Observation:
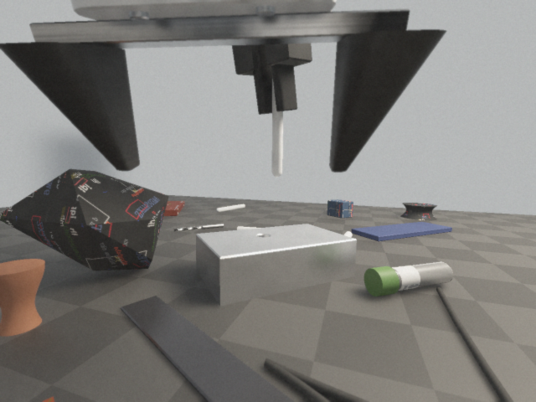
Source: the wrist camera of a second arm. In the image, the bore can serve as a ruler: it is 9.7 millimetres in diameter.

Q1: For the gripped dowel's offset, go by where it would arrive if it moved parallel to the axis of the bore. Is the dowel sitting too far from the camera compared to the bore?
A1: Yes
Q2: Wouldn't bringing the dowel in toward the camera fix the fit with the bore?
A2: Yes
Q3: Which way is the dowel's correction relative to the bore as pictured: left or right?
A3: Left
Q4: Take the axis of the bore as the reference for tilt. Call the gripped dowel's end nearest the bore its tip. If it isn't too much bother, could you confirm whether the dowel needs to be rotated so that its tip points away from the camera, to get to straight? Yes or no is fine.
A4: No
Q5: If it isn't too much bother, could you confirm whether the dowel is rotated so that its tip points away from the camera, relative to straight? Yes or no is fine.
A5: Yes
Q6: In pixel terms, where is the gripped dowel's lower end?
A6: (276, 176)
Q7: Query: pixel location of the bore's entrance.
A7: (263, 235)
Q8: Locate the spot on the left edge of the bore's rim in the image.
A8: (256, 235)
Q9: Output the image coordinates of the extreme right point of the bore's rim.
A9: (270, 235)
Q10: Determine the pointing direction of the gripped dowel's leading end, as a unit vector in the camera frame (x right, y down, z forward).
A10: [0.00, 0.96, 0.27]
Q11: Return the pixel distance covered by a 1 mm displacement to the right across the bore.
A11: 1.4
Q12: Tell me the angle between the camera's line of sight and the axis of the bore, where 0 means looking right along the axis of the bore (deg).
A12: 76 degrees
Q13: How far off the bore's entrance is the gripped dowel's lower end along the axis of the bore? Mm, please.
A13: 42.2 mm
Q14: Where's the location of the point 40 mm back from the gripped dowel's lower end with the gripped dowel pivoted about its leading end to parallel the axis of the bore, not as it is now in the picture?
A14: (278, 122)
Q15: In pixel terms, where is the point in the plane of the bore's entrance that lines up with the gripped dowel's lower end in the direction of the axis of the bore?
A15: (275, 231)
